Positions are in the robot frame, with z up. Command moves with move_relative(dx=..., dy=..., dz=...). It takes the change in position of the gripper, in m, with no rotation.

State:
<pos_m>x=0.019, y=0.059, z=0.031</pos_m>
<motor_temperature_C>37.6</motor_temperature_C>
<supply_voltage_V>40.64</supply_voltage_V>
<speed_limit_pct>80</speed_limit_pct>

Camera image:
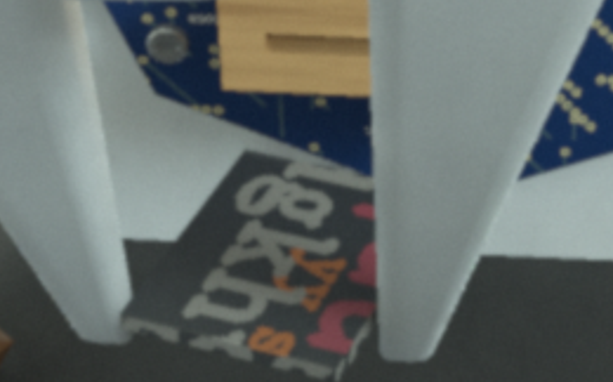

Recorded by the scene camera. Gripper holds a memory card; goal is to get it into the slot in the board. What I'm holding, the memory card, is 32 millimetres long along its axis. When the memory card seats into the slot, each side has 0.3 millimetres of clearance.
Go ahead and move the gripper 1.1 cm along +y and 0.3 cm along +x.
move_relative(dx=0.003, dy=0.011, dz=0.000)

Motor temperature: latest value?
37.6 C
